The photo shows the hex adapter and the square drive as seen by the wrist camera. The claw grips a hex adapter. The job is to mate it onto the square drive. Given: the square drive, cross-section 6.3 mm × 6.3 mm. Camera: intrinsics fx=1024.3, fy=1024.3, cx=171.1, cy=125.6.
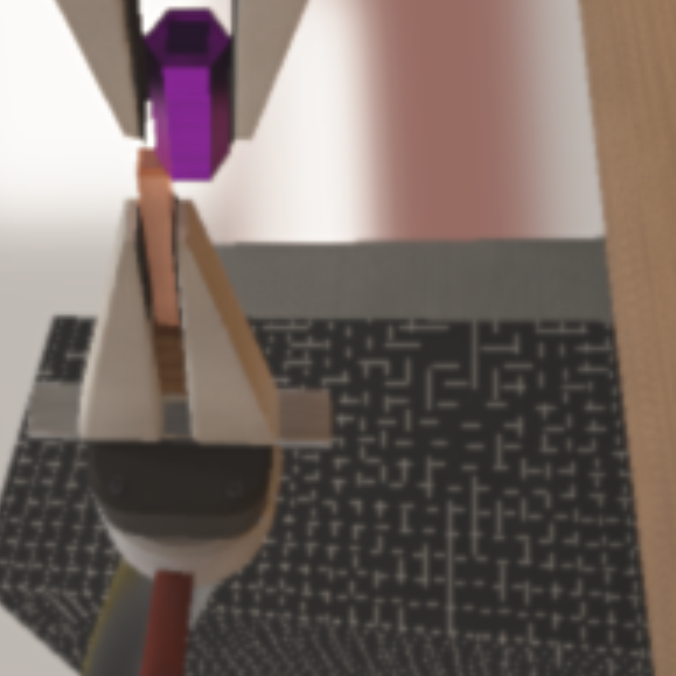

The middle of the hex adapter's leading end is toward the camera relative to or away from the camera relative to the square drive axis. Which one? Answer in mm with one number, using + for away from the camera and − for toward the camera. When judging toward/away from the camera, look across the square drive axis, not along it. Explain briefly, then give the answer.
Leading end at (192, 154), square drive at (152, 158)
Gap along the axis ≈ 0.1 mm
Pushed straight on, it lands at (192, 154)
Its miss has a component of 0.4 px away from the camera
Scale that way ≈ 4.67 px/mm
Offset = 0.4 / 4.67 = 0.1 mm
=> 0.1
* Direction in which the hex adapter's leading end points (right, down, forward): [0.04, 0.54, 0.84]
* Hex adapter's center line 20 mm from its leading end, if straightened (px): (189, 91)
